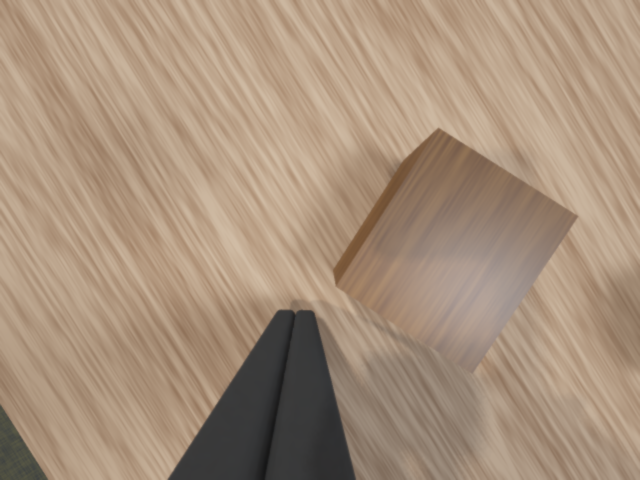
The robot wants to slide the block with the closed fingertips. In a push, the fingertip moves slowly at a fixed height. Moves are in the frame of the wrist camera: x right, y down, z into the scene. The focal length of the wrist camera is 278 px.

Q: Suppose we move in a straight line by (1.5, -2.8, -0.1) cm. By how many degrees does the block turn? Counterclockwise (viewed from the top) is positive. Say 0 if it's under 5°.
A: -21

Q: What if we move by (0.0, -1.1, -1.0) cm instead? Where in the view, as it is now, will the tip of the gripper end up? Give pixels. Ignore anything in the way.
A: (293, 302)

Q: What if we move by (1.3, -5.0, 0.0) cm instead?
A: (332, 185)
